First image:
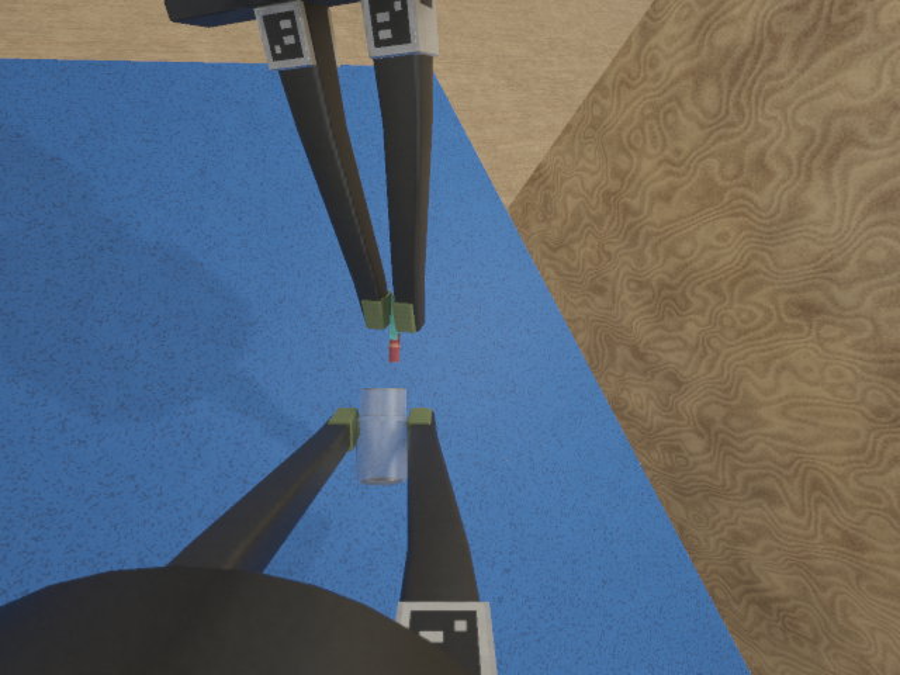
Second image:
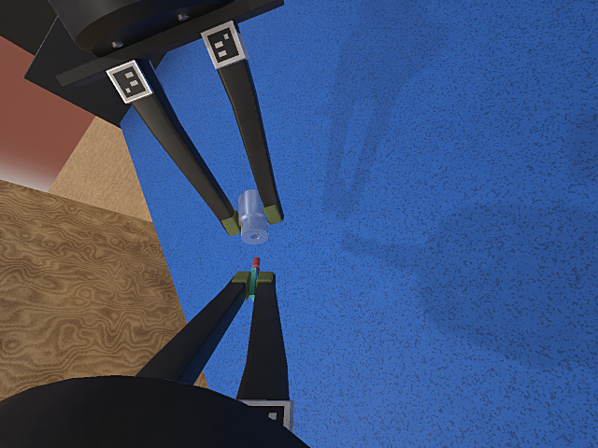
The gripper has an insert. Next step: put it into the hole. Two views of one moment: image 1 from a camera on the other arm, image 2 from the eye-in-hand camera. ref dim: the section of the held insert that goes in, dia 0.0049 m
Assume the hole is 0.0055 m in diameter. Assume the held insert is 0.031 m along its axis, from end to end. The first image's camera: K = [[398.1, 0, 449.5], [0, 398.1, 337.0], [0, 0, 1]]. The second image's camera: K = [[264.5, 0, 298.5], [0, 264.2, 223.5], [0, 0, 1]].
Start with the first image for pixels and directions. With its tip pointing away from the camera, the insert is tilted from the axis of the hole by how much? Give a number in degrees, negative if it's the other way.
+9
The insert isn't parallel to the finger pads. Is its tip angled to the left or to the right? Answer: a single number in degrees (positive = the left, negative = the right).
-4
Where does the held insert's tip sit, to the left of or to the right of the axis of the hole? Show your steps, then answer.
Tip at (393, 362), hole at (384, 389)
Gap along the axis ≈ 12.8 mm
Pushed straight in, it lands at (393, 389)
Its miss has a component of 9.3 px to the right
Scale that way ≈ 2.28 px/mm
Offset = 9.3 / 2.28 = 4.1 mm
Answer: right
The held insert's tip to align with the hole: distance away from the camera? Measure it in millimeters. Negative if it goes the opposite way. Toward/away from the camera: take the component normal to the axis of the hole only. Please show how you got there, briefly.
The first image: tip at (393, 362), hole at (384, 389)
The second image: tip at (256, 258), hole at (255, 237)
Let g be the gap along the axis, d the offset away from the first image's camera, and s the offset to the right in the first image
s ≈ 4.1 mm
In the first image it looks 12.3 mm out along the axis: 1.0 g - 0.05 d = 12.3
In the second image it looks 15.5 mm out along the axis: 0.81 g + 0.5 d + 0.29 s = 15.5
Solving: g = 12.7 mm, d = 8.0 mm
Answer: -8.0
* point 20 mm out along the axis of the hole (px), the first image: (385, 343)
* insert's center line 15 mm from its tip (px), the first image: (395, 329)
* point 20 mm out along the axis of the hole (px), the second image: (256, 261)
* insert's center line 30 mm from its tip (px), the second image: (254, 297)
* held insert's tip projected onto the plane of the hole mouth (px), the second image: (255, 243)
